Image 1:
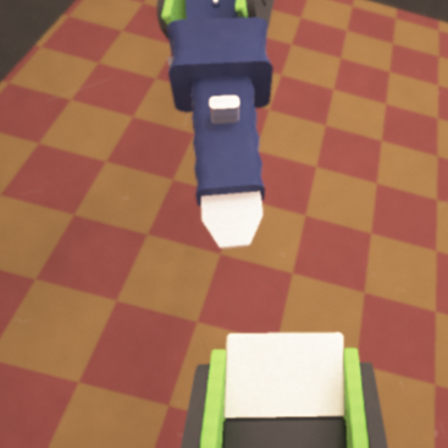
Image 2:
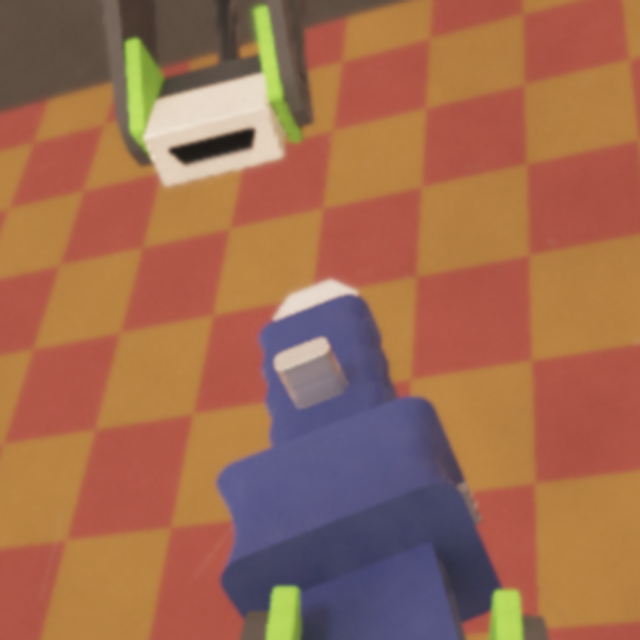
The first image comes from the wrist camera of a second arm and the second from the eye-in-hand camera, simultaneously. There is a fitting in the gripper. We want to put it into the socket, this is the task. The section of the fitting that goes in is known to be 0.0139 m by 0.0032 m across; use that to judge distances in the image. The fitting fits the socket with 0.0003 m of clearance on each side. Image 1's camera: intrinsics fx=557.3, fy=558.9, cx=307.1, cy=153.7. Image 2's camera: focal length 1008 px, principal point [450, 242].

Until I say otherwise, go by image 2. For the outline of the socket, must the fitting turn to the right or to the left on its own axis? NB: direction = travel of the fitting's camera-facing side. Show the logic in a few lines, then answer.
Across its leading end, its midline runs from [291, 299] to [332, 283]
Matched to the socket, that would run from [290, 298] to [333, 285]
So it's rolled about 4° to the left
=> Right

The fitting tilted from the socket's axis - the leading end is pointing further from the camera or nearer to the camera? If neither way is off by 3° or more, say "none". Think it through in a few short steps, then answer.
If it were straight, the fitting would be seen about 36° from end-on
It's seen about 34° from end-on
Its rear end leans 36 - 34 = 2° nearer to the camera, so its leading end points further from the camera
=> none

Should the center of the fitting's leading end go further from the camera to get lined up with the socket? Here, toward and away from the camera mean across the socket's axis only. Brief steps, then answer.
Image 2: leading end at [312, 291], socket at [214, 147]
Image 1: leading end at [234, 246], socket at [285, 337]
Let g be the gap along the axis, d the offset away from image 2's camera, and s the offset to the right in image 2
s ≈ 17.2 mm
In image 2 it looks 18.6 mm out along the axis: 0.47 g + 0.88 d - 0.09 s = 18.6
In image 1 it looks 20.0 mm out along the axis: 0.99 g - 0.14 d - 0.06 s = 20.0
Solving: g = 22.8 mm, d = 10.7 mm
=> No

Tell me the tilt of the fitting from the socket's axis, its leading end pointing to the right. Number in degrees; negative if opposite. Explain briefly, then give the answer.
Leading end at [312, 291]
50 mm back along its center line: [359, 537]
If it were straight, that would be at [307, 552]
The difference has a component of 48.6 px to the right
At about 8.94 px/mm, that's 48.6 / 8.94 = 5.4 mm
Its rear end leans asin(5.4 / 50) = 6° that way, so its leading end points to the left
=> -6

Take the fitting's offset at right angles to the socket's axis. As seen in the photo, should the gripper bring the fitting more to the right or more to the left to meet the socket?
It should bring it more to the left.

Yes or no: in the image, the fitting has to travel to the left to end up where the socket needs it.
Yes
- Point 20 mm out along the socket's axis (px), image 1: [285, 234]
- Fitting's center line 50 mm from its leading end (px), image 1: [220, 67]
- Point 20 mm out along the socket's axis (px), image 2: [202, 211]
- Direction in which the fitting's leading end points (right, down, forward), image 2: [-0.22, -0.51, 0.83]
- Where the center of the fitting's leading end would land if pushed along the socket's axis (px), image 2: [313, 214]
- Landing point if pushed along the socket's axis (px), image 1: [230, 350]
